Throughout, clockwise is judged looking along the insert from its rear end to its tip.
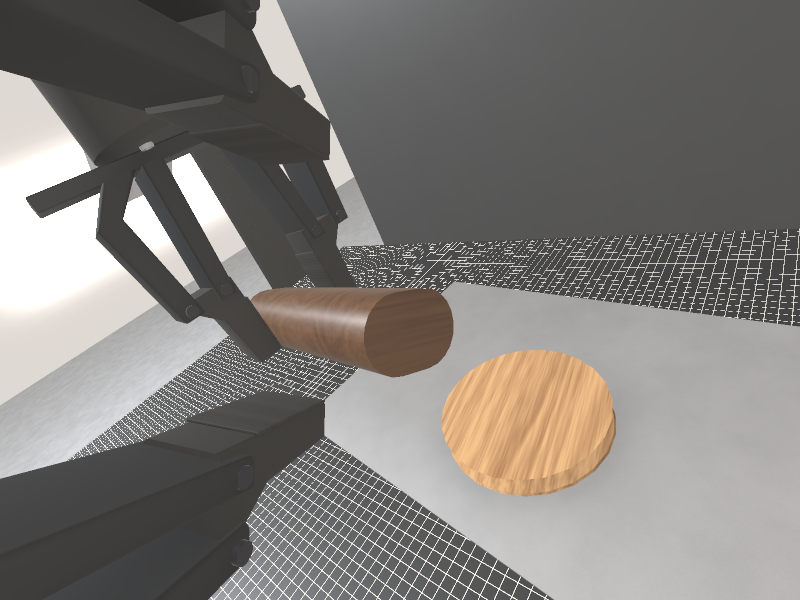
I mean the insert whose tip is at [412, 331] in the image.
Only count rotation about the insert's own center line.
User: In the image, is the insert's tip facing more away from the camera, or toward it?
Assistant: toward

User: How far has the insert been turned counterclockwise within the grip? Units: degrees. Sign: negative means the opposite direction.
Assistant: 27

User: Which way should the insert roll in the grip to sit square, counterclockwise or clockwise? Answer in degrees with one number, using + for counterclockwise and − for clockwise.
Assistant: -27
